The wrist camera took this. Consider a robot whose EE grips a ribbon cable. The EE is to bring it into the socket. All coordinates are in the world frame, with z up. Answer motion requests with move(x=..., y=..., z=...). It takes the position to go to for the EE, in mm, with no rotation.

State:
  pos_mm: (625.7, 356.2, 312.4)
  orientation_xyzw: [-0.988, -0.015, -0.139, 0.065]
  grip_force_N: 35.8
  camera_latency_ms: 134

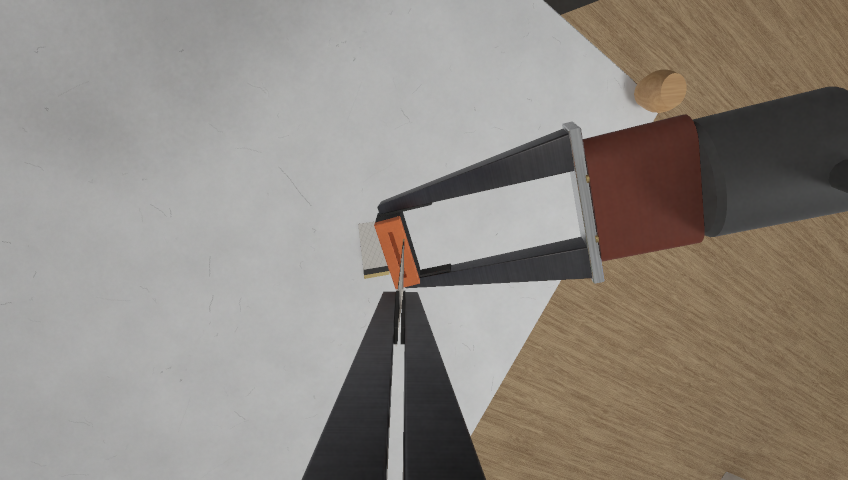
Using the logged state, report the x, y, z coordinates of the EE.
(625.7, 356.2, 312.4)
